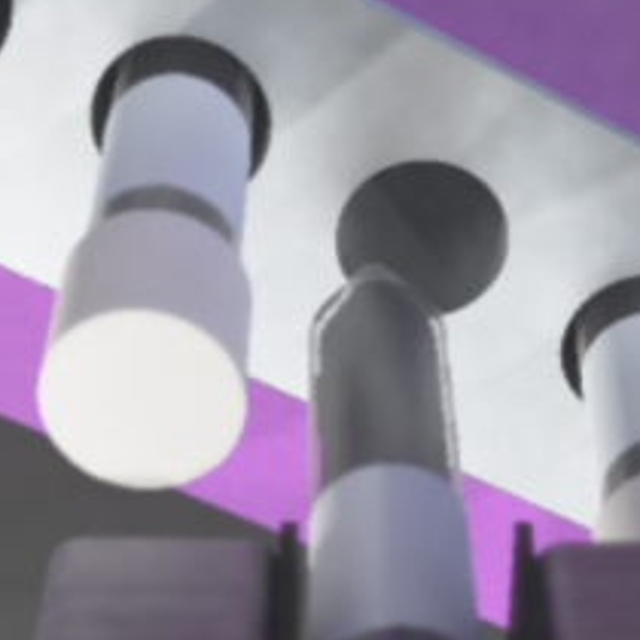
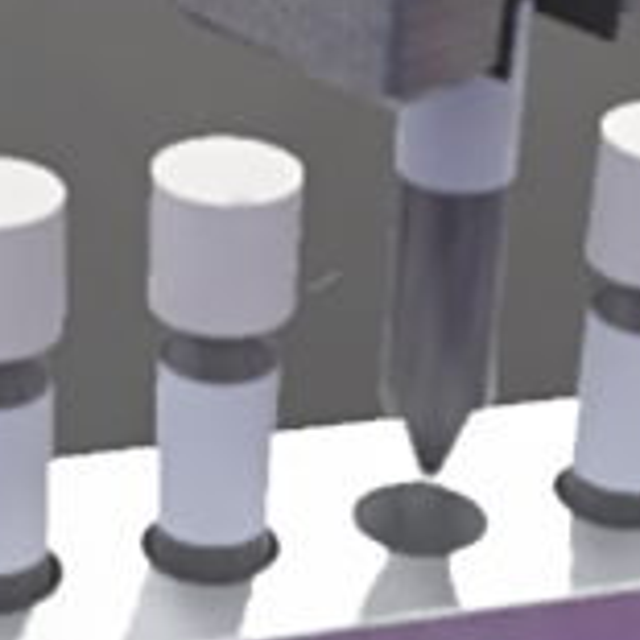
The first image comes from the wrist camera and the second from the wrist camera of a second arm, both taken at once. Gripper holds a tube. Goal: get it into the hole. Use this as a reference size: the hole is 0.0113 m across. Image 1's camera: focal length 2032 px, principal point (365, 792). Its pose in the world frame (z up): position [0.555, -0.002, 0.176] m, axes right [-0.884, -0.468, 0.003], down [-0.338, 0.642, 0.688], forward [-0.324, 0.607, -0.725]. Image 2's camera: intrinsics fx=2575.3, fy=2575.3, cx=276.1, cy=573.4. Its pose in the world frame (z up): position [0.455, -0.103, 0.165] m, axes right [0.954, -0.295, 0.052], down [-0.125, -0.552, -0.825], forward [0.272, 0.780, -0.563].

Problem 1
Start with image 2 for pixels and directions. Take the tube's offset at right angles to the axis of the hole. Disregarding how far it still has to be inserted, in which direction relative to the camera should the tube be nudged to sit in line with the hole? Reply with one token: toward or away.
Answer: toward

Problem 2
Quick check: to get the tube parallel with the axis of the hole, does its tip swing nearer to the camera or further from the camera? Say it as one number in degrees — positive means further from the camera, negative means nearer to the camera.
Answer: -1
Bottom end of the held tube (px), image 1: (373, 279)
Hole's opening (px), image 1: (422, 241)
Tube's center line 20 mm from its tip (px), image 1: (384, 453)
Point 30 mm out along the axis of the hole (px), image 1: (434, 515)
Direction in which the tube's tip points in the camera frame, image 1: [-0.03, -0.69, 0.73]
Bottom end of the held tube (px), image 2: (429, 479)
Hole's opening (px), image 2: (419, 517)
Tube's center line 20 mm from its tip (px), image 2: (447, 256)
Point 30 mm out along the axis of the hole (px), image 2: (454, 168)
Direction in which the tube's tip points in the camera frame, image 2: [-0.04, 0.81, 0.58]
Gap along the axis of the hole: 1 mm
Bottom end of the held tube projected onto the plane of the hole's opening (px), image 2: (427, 493)
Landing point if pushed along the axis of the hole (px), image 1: (373, 269)
